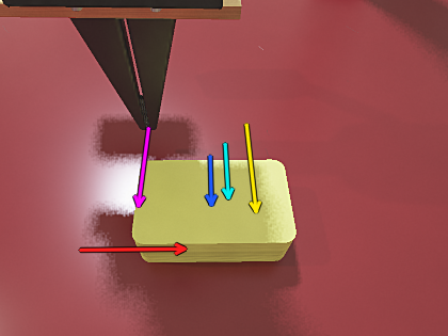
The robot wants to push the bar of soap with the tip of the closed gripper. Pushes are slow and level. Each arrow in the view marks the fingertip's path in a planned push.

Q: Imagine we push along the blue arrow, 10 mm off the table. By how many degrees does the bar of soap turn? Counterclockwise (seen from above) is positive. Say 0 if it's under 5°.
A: 0
